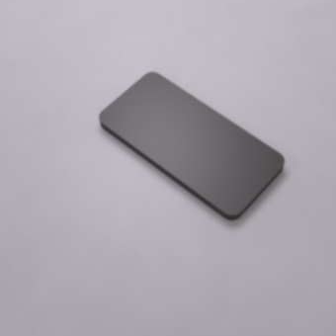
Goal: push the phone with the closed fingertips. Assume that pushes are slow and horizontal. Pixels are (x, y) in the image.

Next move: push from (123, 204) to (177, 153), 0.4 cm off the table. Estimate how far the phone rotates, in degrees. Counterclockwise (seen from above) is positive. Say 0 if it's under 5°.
0
